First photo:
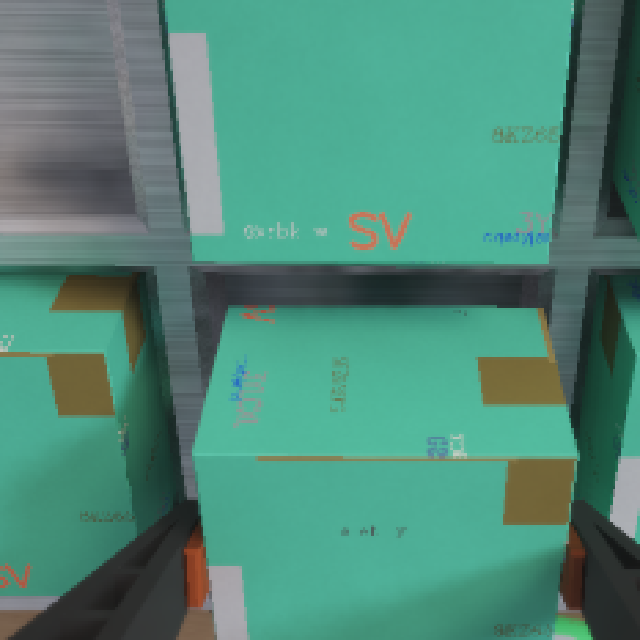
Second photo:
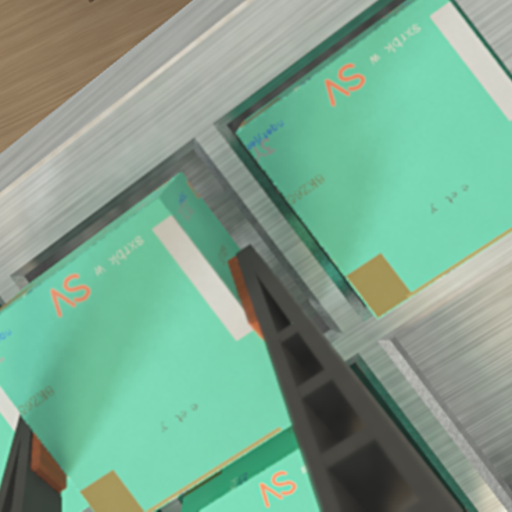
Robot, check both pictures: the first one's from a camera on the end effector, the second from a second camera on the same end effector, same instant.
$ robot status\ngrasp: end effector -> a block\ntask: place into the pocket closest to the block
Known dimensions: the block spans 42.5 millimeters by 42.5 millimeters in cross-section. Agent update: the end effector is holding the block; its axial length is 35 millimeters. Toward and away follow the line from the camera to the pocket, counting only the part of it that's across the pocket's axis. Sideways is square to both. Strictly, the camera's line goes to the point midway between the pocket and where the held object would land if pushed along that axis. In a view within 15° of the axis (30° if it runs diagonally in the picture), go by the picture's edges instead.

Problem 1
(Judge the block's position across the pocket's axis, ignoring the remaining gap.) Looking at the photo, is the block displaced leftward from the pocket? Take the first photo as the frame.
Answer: No
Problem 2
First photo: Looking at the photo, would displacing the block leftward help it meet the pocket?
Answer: Yes
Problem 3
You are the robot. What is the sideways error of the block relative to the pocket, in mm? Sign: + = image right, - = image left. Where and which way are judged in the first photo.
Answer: +1.9 mm
